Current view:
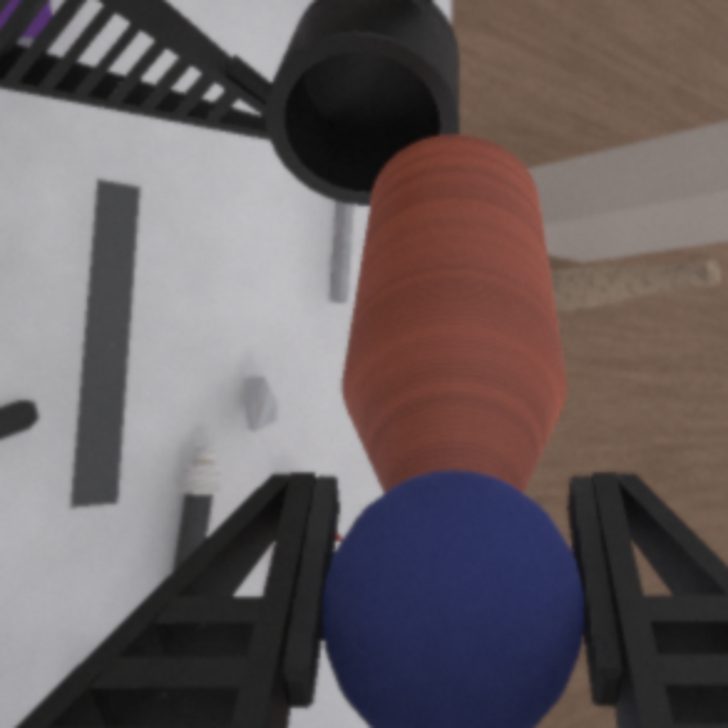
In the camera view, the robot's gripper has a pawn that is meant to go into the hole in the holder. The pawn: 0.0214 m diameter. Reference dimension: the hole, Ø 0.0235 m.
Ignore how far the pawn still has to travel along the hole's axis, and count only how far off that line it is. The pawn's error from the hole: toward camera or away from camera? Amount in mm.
Toward camera, 2.0 mm.
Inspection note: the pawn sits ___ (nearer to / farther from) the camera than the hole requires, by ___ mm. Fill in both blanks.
Nearer to, 2.0 mm
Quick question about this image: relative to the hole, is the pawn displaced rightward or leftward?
It's displaced rightward.
